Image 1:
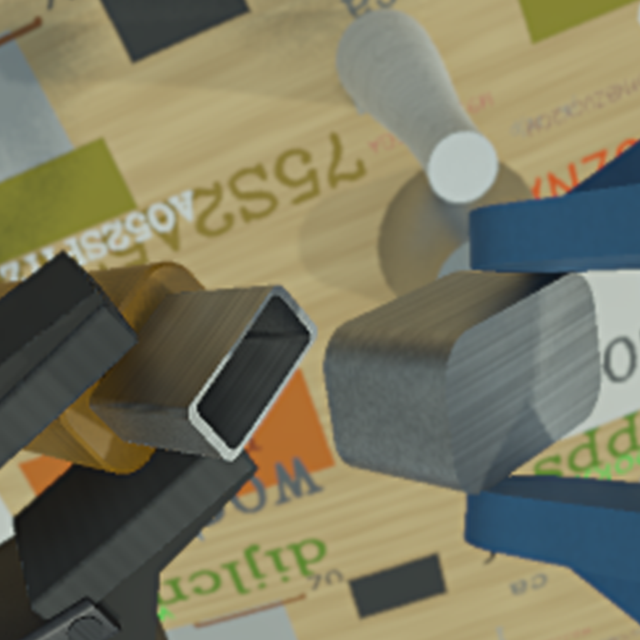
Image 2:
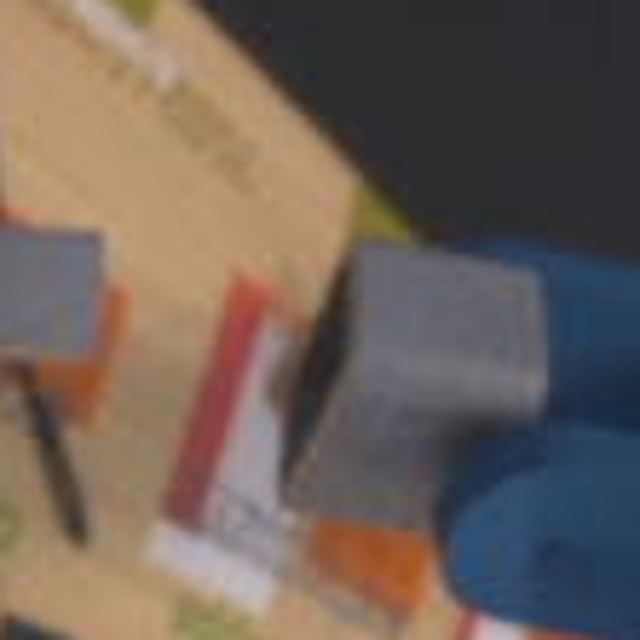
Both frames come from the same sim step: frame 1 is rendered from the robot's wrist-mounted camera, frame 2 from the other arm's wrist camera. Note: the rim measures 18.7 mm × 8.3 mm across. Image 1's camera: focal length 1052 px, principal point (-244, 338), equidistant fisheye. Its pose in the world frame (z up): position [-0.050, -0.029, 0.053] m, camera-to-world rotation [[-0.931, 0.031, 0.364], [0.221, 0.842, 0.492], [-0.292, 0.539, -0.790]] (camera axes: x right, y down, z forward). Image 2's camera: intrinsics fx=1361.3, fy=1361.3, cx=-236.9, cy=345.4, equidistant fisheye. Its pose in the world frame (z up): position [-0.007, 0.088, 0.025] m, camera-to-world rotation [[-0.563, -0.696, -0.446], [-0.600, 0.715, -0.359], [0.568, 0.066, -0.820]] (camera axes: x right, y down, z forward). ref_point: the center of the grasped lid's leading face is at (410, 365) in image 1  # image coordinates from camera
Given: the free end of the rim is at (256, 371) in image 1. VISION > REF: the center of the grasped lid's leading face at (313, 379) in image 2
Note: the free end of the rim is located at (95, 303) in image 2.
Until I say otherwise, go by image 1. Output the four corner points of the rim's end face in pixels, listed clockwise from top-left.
(278, 279), (321, 331), (230, 465), (184, 414)
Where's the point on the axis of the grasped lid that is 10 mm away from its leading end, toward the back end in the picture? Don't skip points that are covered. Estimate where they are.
(491, 374)
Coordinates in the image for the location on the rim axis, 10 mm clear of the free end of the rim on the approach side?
(315, 374)
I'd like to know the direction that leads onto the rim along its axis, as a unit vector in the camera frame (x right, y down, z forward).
[-0.17, 0.00, 0.99]
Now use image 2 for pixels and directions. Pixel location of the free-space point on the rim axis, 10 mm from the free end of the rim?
(229, 315)
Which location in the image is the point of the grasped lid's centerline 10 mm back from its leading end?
(433, 401)
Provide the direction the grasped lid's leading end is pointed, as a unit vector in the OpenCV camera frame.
[-0.96, -0.17, 0.21]
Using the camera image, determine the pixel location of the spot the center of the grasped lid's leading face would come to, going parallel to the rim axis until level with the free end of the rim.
(88, 359)
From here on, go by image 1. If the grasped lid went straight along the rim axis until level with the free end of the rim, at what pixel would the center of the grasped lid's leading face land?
(298, 362)
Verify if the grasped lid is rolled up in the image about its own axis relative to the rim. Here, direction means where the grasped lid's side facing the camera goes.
yes
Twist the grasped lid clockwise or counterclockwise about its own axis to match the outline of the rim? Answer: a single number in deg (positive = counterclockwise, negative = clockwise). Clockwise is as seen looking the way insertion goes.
31
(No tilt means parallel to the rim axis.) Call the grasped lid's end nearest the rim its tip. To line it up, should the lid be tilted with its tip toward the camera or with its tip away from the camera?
Tilt it 4° with its tip away from the camera.
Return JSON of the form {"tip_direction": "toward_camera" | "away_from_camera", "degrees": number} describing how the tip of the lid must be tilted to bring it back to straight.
{"tip_direction": "away_from_camera", "degrees": 4}
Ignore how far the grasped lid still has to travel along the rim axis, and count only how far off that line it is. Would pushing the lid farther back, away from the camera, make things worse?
Yes
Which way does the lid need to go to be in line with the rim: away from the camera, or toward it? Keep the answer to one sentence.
It needs to go toward the camera.
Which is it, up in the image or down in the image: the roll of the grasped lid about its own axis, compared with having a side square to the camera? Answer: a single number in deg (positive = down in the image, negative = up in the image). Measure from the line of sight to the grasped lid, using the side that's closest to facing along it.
22
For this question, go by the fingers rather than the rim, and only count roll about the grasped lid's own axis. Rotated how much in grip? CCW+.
+18°
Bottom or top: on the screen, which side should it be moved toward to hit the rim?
bottom
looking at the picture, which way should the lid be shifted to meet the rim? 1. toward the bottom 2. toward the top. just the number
1
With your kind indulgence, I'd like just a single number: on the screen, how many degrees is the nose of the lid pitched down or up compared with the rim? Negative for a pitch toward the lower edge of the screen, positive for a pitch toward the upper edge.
+3°
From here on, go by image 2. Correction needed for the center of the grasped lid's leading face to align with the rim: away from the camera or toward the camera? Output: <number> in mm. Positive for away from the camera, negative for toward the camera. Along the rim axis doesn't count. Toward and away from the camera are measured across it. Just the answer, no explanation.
-4.3
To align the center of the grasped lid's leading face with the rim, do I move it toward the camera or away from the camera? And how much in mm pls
toward, 4.3 mm
